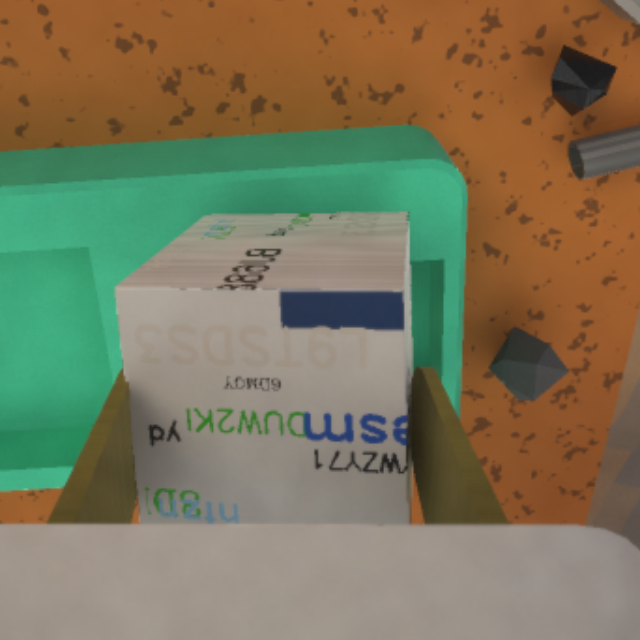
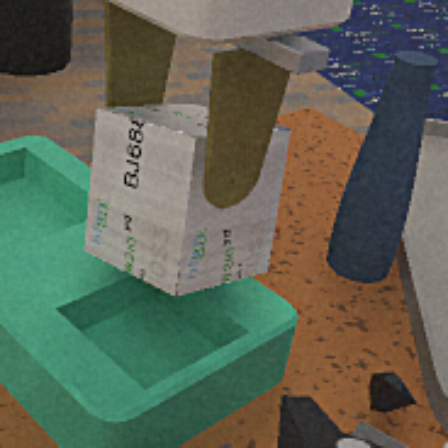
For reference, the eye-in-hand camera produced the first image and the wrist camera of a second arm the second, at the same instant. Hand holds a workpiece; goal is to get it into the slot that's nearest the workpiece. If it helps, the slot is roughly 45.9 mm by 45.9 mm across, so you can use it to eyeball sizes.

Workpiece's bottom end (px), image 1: [309, 310]
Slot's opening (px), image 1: [350, 347]
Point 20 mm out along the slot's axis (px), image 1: [359, 399]
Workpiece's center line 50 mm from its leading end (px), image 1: [262, 423]
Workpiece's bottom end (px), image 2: [175, 261]
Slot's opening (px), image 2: [152, 320]
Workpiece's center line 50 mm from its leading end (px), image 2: [193, 119]
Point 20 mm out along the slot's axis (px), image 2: [158, 272]
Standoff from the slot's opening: 10.9 mm
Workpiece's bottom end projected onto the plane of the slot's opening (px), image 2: [172, 286]
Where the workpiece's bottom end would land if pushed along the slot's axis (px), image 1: [307, 286]
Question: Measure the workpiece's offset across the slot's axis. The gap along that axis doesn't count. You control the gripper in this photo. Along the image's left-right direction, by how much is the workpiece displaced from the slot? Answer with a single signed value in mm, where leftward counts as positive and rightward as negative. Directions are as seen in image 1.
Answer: +8.3 mm
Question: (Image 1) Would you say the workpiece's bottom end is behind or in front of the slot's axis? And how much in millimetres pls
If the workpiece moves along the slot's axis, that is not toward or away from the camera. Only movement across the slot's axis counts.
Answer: In front, 18.7 mm
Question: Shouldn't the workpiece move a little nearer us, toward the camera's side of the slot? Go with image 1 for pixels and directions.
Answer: No
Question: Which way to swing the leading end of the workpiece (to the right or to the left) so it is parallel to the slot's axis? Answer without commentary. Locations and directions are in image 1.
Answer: Left
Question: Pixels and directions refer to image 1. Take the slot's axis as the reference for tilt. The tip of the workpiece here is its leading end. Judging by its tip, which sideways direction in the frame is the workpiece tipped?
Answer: Right
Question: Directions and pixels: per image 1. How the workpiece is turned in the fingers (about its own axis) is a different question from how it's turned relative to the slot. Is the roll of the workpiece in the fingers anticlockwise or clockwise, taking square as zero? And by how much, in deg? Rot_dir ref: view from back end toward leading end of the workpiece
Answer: Anticlockwise, 4°
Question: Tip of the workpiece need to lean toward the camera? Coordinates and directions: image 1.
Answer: Yes
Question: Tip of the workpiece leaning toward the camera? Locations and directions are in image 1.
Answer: No
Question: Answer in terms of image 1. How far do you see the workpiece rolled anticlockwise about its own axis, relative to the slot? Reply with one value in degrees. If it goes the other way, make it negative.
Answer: 1
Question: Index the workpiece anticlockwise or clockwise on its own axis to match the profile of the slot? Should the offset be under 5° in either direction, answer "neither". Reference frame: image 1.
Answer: neither
